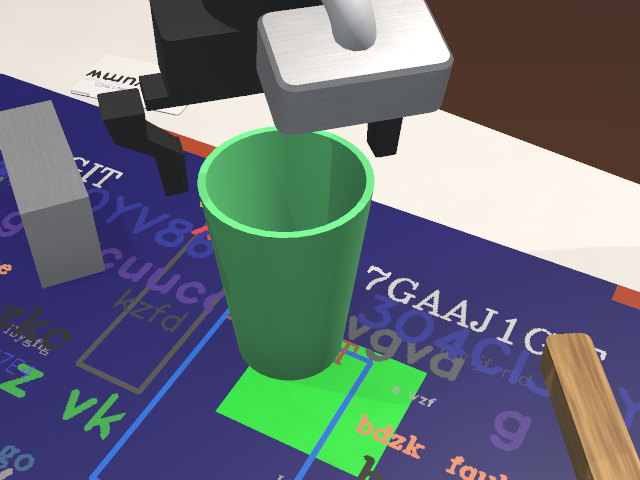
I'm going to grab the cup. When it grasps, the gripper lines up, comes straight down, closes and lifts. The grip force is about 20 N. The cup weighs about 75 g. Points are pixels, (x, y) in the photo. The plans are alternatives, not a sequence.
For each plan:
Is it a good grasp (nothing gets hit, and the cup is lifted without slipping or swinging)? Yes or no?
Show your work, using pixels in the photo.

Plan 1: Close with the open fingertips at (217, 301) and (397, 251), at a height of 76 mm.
Way in: clear.
The fingers overlap it by 32 mm from their tips.
They meet a corner or a slope.
That's too steep for friction to hold.
Answer: No

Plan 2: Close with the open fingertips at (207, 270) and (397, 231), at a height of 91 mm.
Way in: clear.
The fingers overlap it by 18 mm from their tips.
They meet a corner or a slope.
That's too steep for friction to hold.
Answer: No

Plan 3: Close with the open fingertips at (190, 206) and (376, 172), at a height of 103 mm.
Way in: clear.
The fingers overlap it by 5 mm from their tips.
Width at the pads: 75 mm
Once gripped, the pads press on it head-on.
Weight: about 75 g
Center of mass: (288, 268), 3 mm horizontally from the middle of where it's gripped
The pads can hold that.
Answer: Yes

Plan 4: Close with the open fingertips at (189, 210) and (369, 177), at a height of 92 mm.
Way in: clear.
The fingers overlap it by 16 mm from their tips.
Width at the pads: 76 mm
Once gripped, the pads press on it head-on.
Weight: about 75 g
Center of mass: (288, 268), 9 mm horizontally from the middle of where it's gripped
The pads can hold that.
Answer: Yes

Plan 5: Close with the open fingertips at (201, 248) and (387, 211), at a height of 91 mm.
Way in: clear.
The fingers overlap it by 18 mm from their tips.
Width at the pads: 74 mm
Once gripped, the pads press on it about 20° from head-on.
Weight: about 75 g
Center of mass: (288, 268), 16 mm horizontally from the middle of where it's gripped
The pads can hold that.
Answer: Yes

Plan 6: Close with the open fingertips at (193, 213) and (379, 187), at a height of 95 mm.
Way in: clear.
The fingers overlap it by 13 mm from their tips.
Width at the pads: 76 mm
Once gripped, the pads press on it head-on.
Weight: about 75 g
Center of mass: (288, 268), 5 mm horizontally from the middle of where it's gripped
The pads can hold that.
Answer: Yes

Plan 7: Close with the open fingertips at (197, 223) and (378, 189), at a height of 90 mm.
Way in: clear.
The fingers overlap it by 19 mm from their tips.
Width at the pads: 75 mm
Once gripped, the pads press on it head-on.
Weight: about 75 g
Center of mass: (288, 268), 1 mm horizontally from the middle of where it's gripped
The pads can hold that.
Answer: Yes

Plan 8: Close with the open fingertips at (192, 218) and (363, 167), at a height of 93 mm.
Way in: clear.
The fingers overlap it by 16 mm from their tips.
Width at the pads: 76 mm
Once gripped, the pads press on it about 10° from head-on.
Weight: about 75 g
Center of mass: (288, 268), 9 mm horizontally from the middle of where it's gripped
The pads can hold that.
Answer: Yes
